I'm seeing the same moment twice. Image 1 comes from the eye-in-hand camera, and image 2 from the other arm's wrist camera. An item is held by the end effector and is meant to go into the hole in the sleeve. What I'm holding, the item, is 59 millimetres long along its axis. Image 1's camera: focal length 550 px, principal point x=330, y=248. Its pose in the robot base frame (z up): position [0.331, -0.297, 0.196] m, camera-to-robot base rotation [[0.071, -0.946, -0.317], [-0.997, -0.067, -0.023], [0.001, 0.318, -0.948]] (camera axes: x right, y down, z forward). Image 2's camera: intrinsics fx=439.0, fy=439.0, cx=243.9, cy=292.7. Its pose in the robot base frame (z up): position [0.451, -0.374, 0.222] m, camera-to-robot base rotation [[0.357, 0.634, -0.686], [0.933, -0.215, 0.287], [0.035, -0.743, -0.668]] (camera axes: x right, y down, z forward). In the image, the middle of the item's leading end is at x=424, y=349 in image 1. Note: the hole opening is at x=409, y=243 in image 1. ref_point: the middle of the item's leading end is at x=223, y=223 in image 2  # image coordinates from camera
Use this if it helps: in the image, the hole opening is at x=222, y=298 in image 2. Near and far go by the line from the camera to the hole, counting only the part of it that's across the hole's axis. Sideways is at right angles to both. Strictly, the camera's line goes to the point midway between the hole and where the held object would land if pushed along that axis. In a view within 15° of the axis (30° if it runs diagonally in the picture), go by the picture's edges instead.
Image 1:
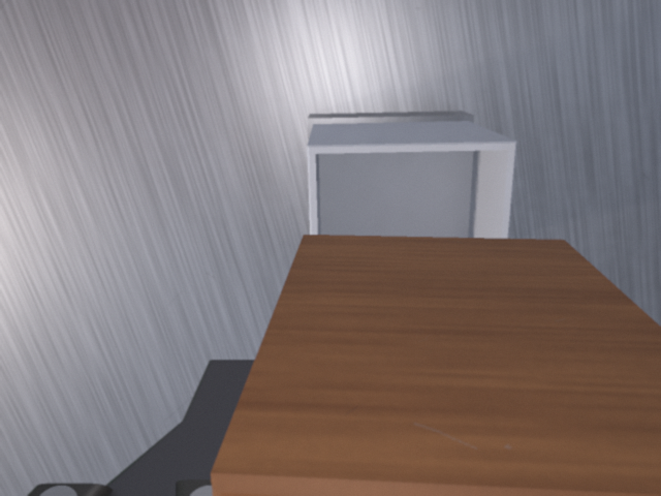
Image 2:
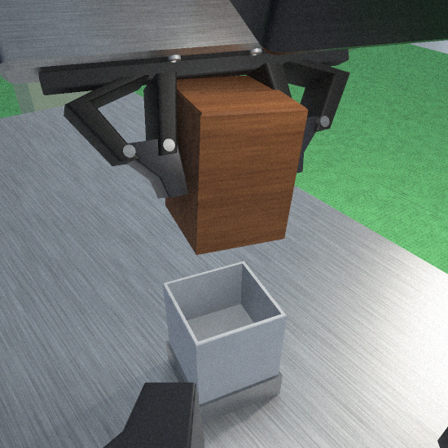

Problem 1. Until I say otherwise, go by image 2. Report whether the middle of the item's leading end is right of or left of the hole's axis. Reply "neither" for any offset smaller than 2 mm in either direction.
neither

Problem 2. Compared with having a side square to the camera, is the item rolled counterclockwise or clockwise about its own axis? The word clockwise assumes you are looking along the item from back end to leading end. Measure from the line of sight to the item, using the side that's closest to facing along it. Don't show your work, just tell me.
counterclockwise

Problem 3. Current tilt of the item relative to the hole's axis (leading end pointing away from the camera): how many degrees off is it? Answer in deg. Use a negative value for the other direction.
-1.5

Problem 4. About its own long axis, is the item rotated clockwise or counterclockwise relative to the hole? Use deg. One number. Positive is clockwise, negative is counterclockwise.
1.1

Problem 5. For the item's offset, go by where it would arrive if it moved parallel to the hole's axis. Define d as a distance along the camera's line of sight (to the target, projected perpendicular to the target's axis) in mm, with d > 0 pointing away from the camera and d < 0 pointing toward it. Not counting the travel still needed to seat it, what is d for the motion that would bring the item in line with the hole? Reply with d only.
-6.7

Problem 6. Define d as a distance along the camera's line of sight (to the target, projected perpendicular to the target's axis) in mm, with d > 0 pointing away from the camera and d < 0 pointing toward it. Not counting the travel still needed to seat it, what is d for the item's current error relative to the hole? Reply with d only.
6.7
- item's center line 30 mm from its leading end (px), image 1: x=446, y=464
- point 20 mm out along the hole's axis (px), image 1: x=422, y=272
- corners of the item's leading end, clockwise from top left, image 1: x=309, y=237, x=556, y=242, x=528, y=449, x=311, y=440
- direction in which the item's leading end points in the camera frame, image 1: [0.07, -0.32, 0.95]
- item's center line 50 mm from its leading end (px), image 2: x=231, y=115
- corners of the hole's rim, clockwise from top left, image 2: x=166, y=284, x=242, y=263, x=281, y=313, x=198, y=341
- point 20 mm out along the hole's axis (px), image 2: x=222, y=268
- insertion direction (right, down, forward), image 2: [-0.03, 0.74, 0.67]
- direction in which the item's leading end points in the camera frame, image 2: [-0.10, 0.76, 0.64]
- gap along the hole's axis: 42.4 mm
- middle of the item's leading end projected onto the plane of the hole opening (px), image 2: x=222, y=290
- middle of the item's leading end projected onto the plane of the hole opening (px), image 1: x=397, y=266

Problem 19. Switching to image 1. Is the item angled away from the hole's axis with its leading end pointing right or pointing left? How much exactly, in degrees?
right, 3.6 degrees
